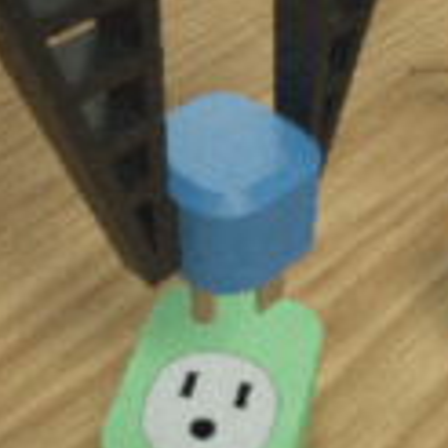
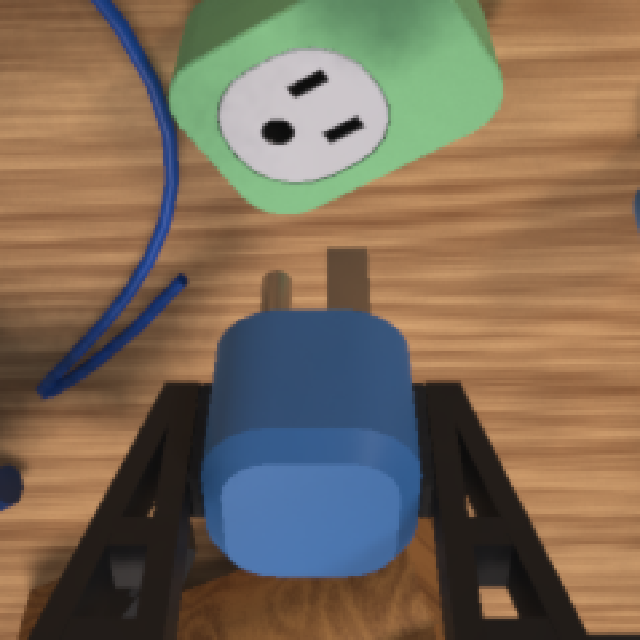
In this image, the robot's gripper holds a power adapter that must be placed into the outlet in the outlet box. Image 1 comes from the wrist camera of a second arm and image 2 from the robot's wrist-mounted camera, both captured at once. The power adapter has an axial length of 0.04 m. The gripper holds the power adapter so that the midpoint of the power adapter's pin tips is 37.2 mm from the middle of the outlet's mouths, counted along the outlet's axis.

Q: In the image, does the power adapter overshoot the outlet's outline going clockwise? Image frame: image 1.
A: Yes.
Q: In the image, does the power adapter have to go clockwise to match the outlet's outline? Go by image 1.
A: No.
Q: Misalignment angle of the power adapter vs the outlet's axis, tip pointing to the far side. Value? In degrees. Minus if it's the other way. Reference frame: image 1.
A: 0
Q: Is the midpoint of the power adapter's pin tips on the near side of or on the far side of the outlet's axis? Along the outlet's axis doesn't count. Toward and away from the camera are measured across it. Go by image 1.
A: near side
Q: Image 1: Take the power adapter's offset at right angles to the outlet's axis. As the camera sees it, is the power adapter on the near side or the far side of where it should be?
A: the near side
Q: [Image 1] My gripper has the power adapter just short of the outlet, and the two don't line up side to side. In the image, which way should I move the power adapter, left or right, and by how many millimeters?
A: Left, 4 mm
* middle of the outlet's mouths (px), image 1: (209, 407)
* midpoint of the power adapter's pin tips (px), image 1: (226, 301)
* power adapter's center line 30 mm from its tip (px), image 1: (224, 183)
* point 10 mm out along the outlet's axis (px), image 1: (208, 381)
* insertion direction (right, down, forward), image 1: [0.03, 0.64, 0.77]
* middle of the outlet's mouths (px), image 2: (303, 118)
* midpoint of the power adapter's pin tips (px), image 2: (314, 279)
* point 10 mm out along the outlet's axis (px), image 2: (302, 151)
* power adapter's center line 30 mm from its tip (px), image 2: (311, 451)
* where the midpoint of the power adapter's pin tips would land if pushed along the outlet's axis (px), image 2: (315, 134)
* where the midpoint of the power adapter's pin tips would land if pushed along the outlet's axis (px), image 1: (229, 411)
